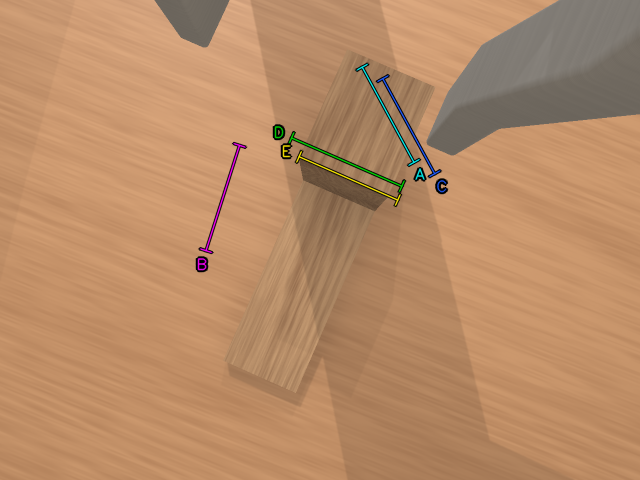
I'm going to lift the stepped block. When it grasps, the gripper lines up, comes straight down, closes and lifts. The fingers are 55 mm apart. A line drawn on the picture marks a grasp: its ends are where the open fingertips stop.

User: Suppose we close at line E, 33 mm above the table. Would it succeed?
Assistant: Yes.
